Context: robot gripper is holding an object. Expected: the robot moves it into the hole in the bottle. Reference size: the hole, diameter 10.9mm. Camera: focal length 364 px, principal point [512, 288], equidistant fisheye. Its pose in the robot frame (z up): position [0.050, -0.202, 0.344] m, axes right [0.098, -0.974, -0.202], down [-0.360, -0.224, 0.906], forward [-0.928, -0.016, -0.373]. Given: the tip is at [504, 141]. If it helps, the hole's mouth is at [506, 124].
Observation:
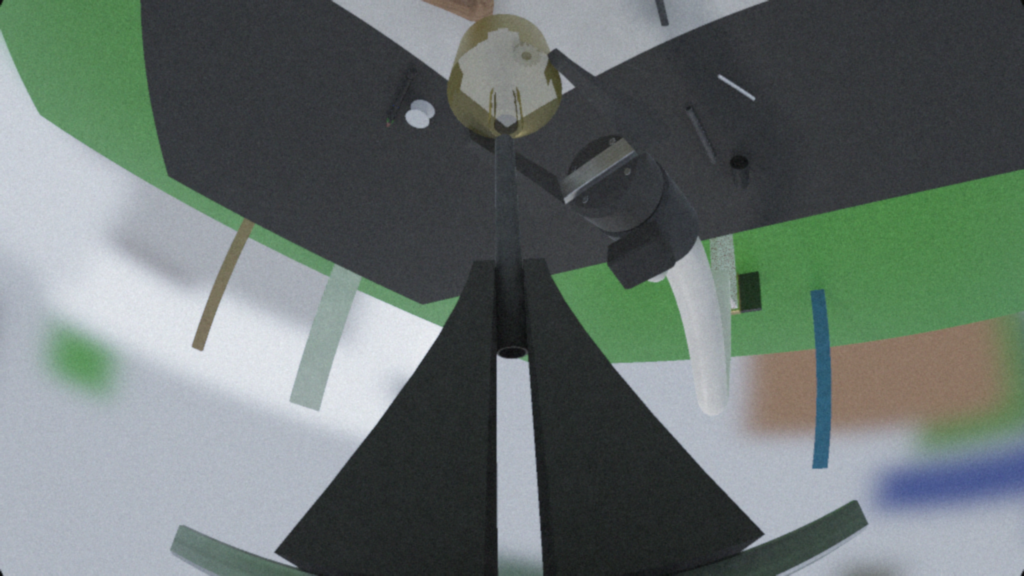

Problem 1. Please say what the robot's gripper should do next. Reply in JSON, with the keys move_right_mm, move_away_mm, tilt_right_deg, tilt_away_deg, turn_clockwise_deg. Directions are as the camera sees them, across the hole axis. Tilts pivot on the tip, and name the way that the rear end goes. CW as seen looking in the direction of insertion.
{"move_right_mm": 1.0, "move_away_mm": -0.1, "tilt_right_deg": 0, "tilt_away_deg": 0, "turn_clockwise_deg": 0}
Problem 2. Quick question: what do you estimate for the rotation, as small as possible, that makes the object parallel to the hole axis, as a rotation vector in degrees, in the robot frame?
[0, 0, 0]
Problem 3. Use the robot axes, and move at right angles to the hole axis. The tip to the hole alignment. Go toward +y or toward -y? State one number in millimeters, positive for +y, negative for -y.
-0.9
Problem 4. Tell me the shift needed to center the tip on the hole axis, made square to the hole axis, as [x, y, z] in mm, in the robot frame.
[0.2, -0.9, -0.3]
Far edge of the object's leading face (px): [504, 149]
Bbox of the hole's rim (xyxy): [493, 114, 518, 135]
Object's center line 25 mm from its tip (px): [505, 179]
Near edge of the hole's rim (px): [505, 114]
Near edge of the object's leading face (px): [504, 134]
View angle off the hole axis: 30°
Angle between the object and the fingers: 23°
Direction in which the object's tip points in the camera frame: [-0.03, -0.83, 0.56]
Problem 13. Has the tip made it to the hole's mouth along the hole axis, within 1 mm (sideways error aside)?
No
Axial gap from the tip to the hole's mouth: 14.2 mm
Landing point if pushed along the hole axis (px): [503, 125]
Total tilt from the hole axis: 0°
